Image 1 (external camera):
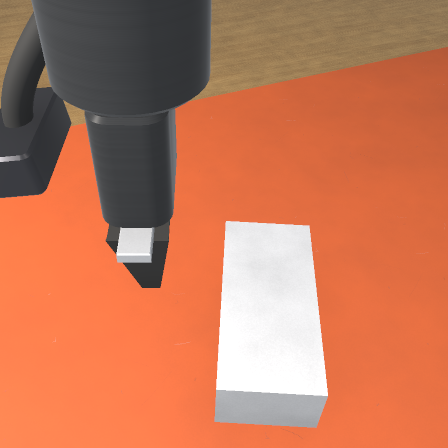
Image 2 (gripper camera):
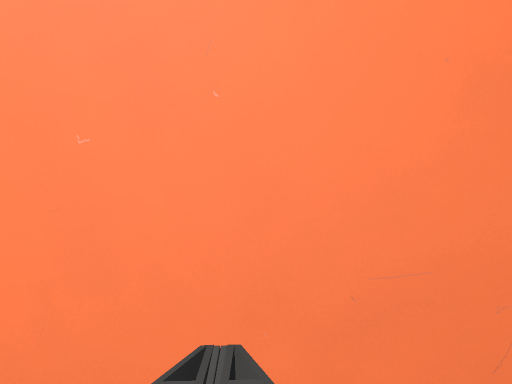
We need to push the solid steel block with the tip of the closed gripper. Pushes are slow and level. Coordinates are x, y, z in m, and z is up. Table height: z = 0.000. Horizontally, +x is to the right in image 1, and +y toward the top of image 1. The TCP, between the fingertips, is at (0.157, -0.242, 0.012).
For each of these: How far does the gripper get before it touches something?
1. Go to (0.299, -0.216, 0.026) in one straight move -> About 0.037 m
